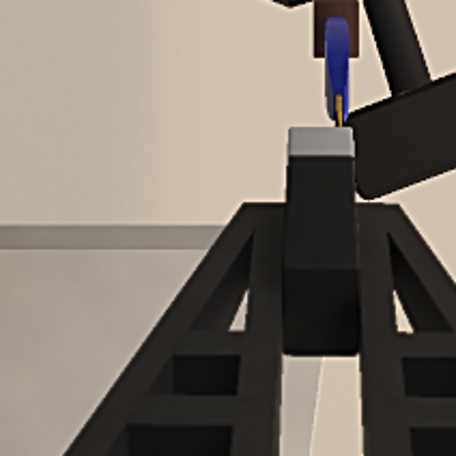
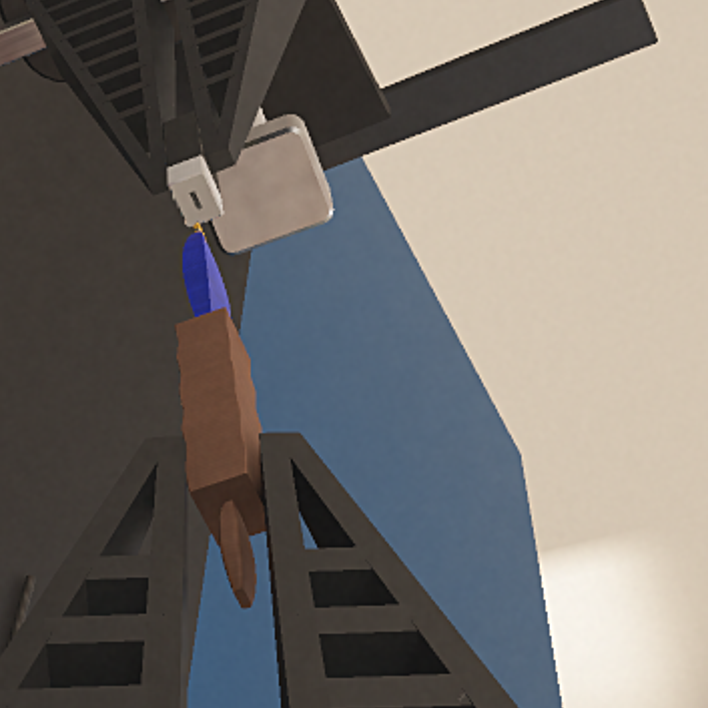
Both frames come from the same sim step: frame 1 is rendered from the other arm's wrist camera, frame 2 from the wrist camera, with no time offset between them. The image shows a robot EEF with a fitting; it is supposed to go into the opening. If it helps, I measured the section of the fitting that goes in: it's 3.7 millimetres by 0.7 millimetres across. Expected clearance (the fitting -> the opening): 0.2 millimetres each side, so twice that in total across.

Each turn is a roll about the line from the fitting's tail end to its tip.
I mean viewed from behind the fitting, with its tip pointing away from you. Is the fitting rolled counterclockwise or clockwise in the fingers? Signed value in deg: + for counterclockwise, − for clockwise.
19

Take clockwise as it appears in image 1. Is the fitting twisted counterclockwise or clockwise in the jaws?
clockwise

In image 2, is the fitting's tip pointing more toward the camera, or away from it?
away
